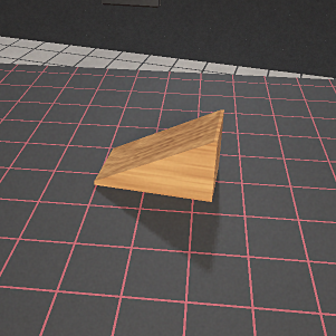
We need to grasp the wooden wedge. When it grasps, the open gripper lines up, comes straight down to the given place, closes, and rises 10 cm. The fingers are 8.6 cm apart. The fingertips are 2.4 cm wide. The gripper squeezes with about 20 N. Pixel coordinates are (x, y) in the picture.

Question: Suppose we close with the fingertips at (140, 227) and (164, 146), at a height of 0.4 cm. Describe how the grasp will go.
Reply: It's held firmly, and lifts cleanly.
